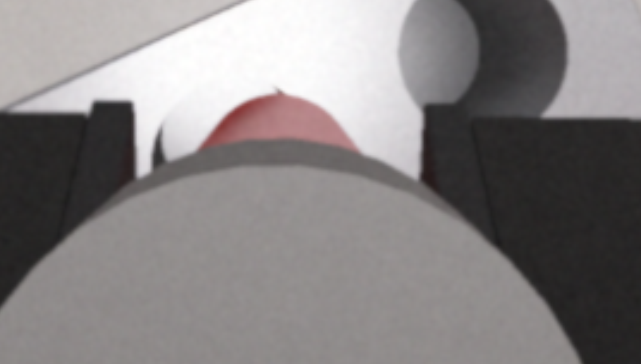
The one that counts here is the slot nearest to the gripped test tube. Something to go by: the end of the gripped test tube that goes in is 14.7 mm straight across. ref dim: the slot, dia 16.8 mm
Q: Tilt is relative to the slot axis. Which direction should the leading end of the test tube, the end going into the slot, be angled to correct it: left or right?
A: left
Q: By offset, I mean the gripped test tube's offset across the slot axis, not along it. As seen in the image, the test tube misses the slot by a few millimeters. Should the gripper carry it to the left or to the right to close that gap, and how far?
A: To the left, 3.9 mm
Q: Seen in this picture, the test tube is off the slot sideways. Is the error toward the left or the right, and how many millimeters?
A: Toward the right, 3.9 mm
